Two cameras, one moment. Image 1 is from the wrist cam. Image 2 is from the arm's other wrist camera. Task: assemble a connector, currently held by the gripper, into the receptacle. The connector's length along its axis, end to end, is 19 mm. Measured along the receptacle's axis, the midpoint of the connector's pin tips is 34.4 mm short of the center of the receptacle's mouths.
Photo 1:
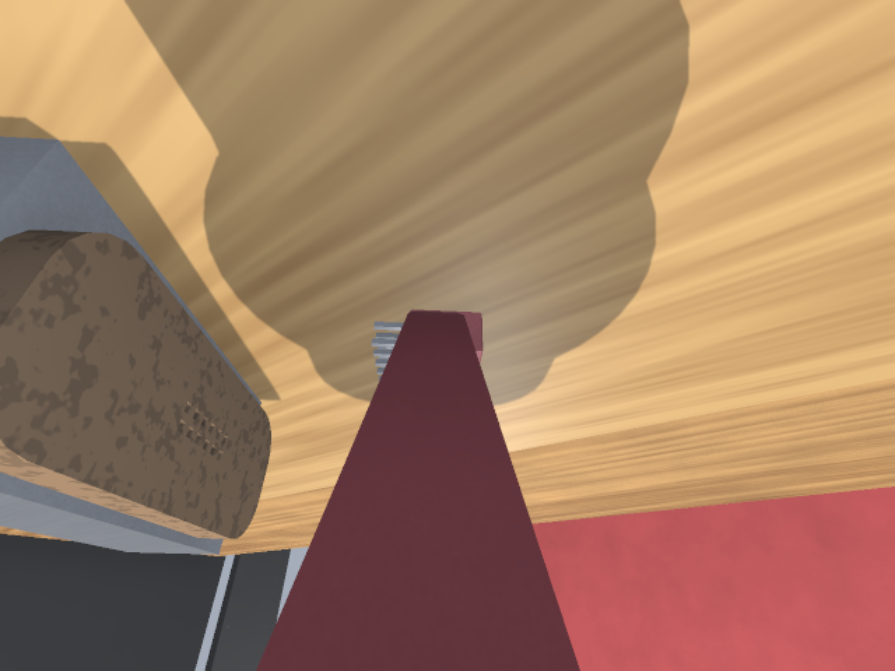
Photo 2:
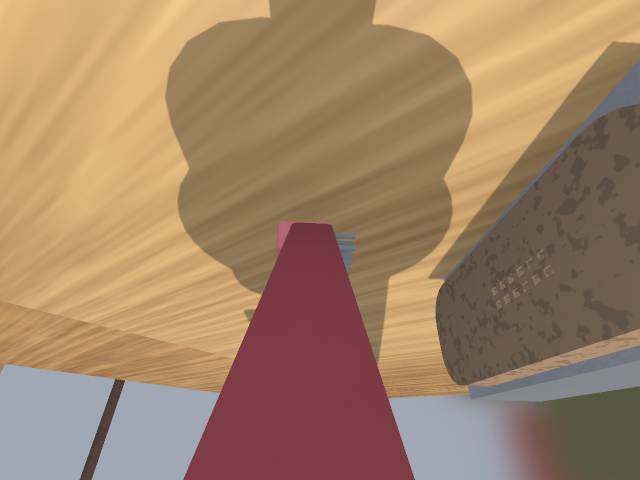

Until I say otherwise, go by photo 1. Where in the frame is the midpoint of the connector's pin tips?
(377, 358)
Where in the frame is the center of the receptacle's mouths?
(205, 433)
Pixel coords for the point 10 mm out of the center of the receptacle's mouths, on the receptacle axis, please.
(255, 435)
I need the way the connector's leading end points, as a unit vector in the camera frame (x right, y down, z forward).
[-1.00, -0.04, -0.03]
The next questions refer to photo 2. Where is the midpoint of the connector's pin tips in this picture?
(350, 259)
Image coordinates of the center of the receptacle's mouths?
(518, 282)
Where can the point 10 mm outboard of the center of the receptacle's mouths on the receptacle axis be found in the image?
(472, 281)
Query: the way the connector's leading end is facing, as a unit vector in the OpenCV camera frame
[1.00, 0.04, 0.03]
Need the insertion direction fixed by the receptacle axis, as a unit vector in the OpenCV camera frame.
[1.00, 0.04, 0.03]
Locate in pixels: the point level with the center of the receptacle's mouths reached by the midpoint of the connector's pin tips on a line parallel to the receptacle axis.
(475, 265)
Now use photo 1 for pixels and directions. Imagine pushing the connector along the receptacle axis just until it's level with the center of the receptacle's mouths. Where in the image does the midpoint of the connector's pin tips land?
(195, 351)
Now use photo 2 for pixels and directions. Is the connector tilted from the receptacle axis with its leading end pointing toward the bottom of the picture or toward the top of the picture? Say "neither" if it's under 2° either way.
neither
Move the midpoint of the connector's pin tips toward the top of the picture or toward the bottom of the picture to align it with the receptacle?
Down
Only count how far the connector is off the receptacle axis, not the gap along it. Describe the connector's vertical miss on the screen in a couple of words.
Too far up
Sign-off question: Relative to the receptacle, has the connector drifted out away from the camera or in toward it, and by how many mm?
Out away from the camera, 17 mm
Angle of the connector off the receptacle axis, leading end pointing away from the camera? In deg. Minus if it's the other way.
0
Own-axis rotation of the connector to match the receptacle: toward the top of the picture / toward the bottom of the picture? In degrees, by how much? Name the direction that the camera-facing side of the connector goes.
0°
